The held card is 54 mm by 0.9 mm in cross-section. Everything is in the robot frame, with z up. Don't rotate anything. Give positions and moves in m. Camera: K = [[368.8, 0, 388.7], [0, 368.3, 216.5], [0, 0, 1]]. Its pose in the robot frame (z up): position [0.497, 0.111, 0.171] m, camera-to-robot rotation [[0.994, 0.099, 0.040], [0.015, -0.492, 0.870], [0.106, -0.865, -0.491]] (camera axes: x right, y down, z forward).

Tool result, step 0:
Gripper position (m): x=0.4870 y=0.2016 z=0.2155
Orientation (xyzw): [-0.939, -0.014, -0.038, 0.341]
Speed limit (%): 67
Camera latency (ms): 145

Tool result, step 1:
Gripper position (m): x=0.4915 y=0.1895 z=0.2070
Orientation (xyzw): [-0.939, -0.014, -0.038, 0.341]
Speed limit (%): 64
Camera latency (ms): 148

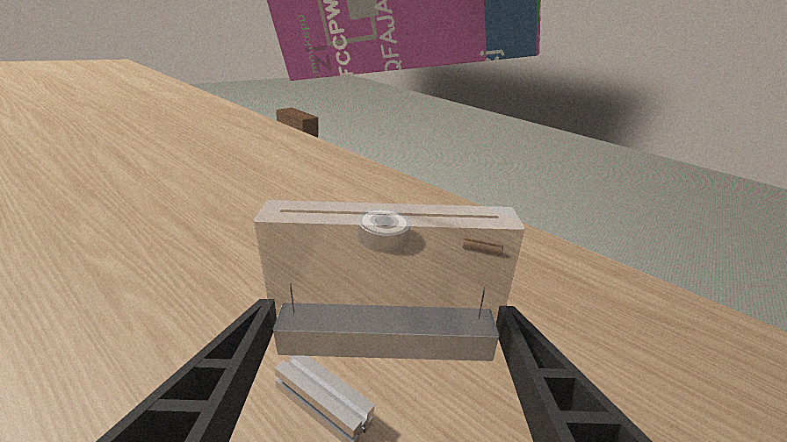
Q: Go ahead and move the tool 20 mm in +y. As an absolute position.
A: x=0.4915 y=0.2095 z=0.2070
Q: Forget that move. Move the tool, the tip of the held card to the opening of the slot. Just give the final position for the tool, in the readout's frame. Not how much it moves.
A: x=0.4947 y=0.1936 z=0.1730
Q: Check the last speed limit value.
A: 64%
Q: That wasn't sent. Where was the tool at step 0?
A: x=0.4870 y=0.2016 z=0.2155
